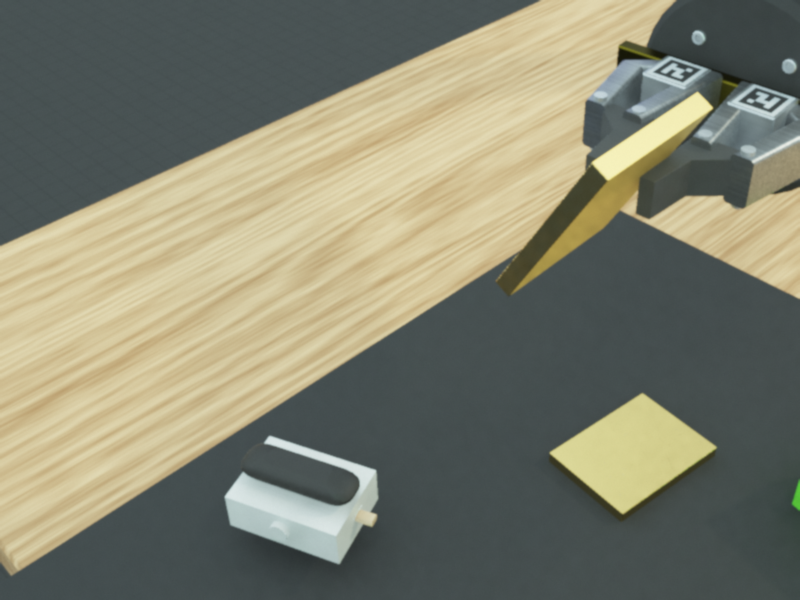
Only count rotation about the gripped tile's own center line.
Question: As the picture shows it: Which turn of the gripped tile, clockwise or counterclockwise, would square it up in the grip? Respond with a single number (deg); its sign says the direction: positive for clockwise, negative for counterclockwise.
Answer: -29
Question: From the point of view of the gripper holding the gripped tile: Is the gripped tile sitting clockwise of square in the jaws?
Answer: no
